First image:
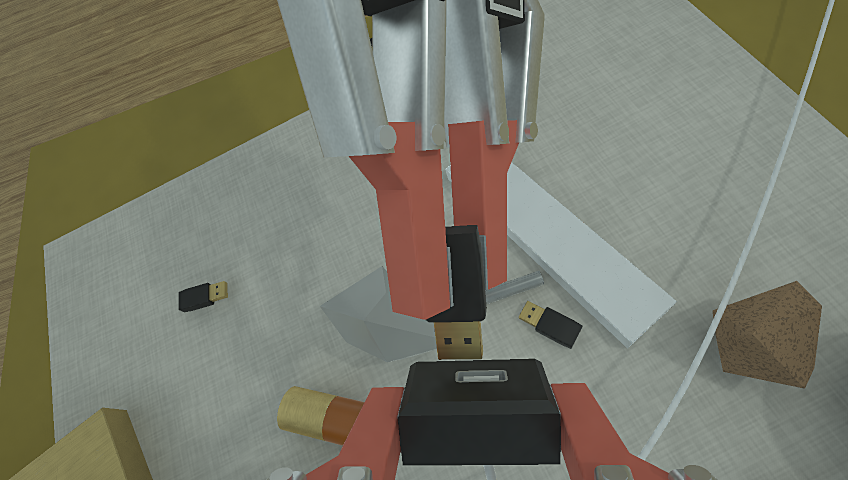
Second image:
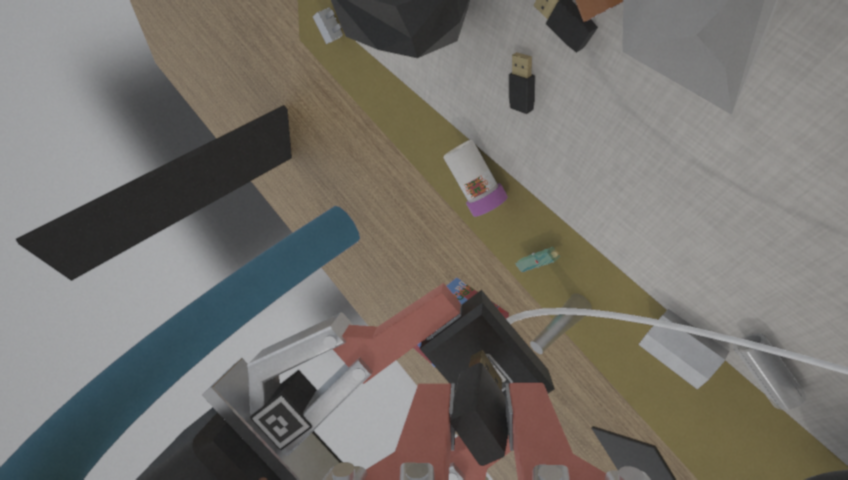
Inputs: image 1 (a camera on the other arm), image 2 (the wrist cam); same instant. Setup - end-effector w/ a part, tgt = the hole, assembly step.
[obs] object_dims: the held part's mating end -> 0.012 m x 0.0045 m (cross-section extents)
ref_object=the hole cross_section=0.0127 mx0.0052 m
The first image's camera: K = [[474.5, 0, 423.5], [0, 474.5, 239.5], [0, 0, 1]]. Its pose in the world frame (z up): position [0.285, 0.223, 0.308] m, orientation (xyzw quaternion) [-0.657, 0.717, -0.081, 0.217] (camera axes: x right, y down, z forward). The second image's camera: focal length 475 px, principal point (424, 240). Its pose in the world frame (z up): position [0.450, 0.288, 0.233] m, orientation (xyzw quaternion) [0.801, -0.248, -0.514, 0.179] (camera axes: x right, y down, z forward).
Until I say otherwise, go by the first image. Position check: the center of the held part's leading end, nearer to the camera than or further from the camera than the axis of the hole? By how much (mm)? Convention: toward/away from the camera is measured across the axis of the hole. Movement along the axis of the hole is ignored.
further, 1.2 mm
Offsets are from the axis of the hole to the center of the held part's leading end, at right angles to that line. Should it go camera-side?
Yes.
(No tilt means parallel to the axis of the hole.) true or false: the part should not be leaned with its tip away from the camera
true
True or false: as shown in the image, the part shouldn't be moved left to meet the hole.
True
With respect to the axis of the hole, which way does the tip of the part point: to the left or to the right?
right
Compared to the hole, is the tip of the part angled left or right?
Right.
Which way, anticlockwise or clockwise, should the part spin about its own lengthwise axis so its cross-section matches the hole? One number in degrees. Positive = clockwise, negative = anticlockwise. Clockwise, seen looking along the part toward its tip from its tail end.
-6.0
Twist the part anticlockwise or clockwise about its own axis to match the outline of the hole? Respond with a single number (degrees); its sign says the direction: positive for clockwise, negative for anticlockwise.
-6.0
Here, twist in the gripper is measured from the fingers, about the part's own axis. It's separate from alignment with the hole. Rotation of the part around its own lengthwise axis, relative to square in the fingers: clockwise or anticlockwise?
anticlockwise
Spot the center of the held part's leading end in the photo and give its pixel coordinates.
(460, 355)
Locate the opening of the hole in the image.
(481, 376)
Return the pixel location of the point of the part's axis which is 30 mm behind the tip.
(449, 251)
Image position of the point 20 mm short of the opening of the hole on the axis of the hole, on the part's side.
(477, 305)
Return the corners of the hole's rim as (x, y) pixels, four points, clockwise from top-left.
(457, 372), (504, 371), (505, 380), (457, 381)
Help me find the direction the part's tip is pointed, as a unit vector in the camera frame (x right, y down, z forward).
[0.11, 0.95, 0.28]
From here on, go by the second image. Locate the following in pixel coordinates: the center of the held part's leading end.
(486, 367)
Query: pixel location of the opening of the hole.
(493, 373)
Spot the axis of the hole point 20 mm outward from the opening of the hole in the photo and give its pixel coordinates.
(496, 406)
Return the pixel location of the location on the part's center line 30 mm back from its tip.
(479, 424)
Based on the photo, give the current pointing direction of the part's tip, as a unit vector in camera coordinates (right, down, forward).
[0.19, -0.24, 0.95]
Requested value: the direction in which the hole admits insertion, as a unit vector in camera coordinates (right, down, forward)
[0.10, -0.21, 0.97]
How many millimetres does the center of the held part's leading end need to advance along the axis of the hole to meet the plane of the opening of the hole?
5.6 mm
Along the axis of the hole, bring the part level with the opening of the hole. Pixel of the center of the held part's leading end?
(486, 359)
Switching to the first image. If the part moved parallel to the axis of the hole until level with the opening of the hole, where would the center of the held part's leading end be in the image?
(461, 374)
